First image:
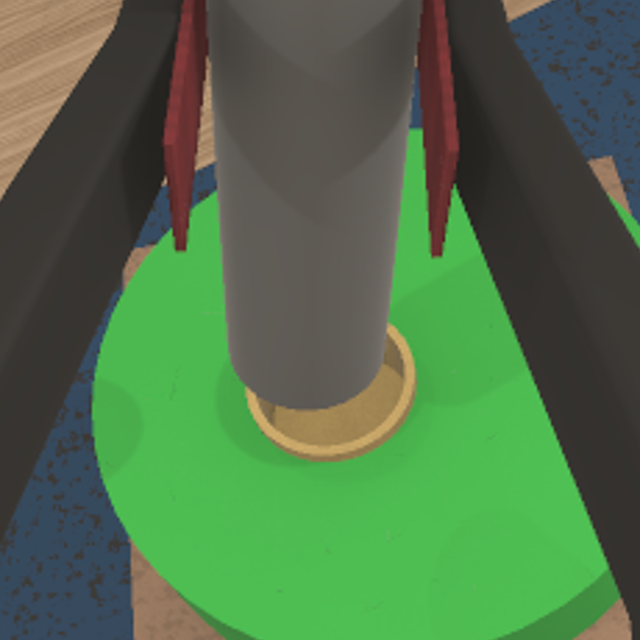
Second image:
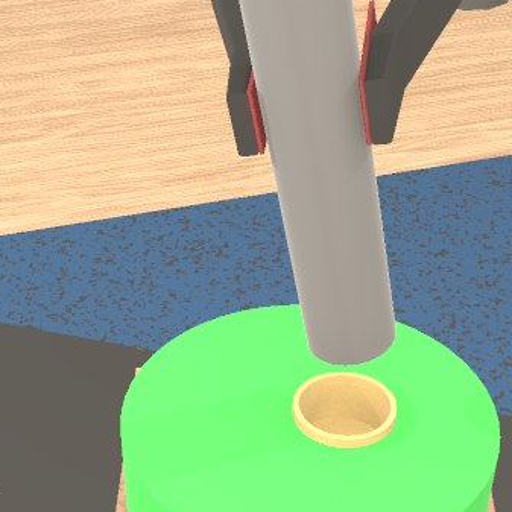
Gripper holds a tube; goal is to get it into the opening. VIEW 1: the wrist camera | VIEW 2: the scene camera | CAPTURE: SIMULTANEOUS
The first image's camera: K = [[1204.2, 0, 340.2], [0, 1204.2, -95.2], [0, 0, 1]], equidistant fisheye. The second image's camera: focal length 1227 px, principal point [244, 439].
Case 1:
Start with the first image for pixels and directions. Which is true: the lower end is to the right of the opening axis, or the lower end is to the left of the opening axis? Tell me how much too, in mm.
left, 1.6 mm
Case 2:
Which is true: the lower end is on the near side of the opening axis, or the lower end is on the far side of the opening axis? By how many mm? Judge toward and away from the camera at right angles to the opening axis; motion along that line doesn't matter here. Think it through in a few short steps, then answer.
The first image: lower end at [306, 343], opening at [329, 378]
The second image: lower end at [351, 335], opening at [344, 404]
Let g be the gap along the axis, d the offset away from the first image's camera, and s the offset to the right in the first image
s ≈ -1.6 mm
In the first image it looks 6.6 mm out along the axis: 0.48 g + 0.88 d + 0.01 s = 6.6
In the second image it looks 19.6 mm out along the axis: 0.76 g - 0.62 d - 0.19 s = 19.6
Solving: g = 21.8 mm, d = -4.4 mm
So: near side, 4.4 mm
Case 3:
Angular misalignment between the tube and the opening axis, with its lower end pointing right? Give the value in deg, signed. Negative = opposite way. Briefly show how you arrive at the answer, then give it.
Lower end at [306, 343]
50 mm back along its center line: [310, 136]
If it were straight, that would be at [237, 159]
The difference has a component of 76.7 px right
At about 7.71 px/mm, that's 76.7 / 7.71 = 9.9 mm
Its rear end leans asin(9.9 / 50) = 11° that way, so its lower end points left
So: -11
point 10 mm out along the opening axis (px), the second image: [347, 378]
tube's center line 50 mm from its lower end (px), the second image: [326, 187]
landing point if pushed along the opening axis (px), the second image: [346, 394]
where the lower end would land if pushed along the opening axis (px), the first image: [328, 401]
